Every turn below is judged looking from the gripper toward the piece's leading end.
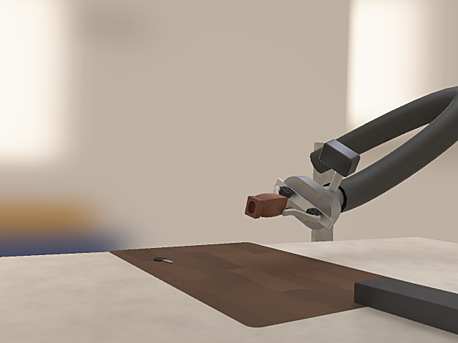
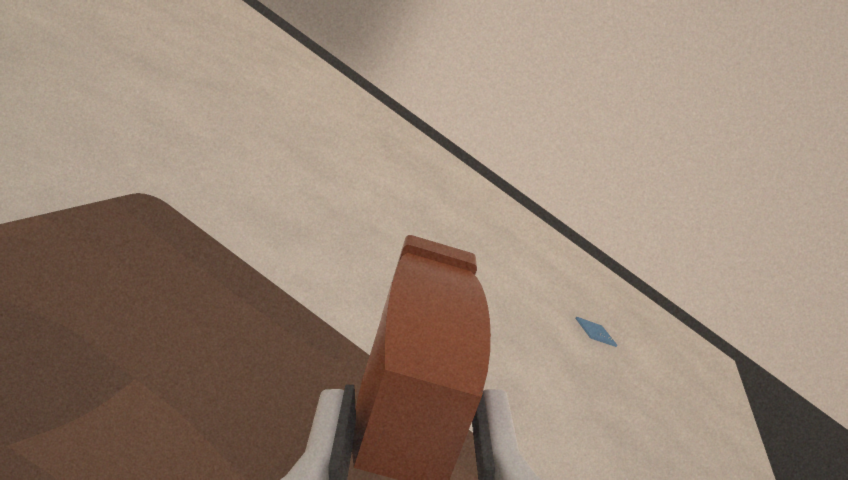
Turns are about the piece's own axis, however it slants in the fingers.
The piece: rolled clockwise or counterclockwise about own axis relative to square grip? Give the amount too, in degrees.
16.7 degrees clockwise
